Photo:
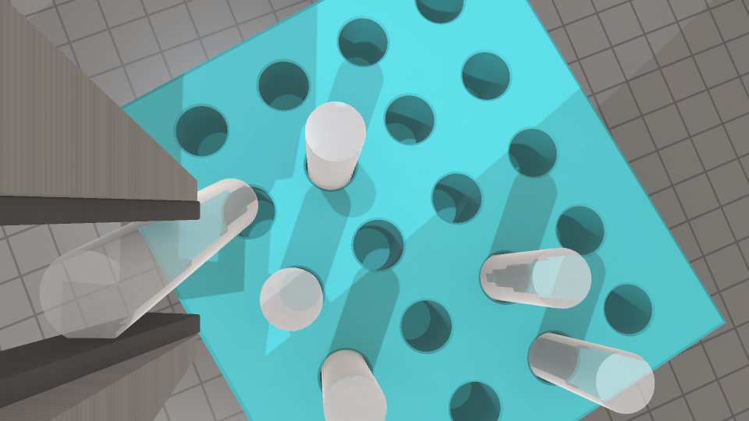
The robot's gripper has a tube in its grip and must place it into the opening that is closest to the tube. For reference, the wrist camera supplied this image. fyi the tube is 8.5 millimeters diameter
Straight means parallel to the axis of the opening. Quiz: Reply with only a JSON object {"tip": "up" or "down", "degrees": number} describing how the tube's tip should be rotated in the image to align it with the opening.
{"tip": "down", "degrees": 15}
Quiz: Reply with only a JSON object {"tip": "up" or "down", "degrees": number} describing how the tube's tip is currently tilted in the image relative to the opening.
{"tip": "up", "degrees": 15}
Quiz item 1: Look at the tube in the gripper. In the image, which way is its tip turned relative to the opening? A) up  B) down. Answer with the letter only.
A
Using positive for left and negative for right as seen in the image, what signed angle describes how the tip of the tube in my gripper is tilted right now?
-7°
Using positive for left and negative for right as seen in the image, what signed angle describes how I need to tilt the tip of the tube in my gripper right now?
7°
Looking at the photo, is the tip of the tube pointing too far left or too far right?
It's pointing too far right.
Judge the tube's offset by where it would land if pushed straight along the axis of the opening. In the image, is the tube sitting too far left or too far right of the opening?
Left
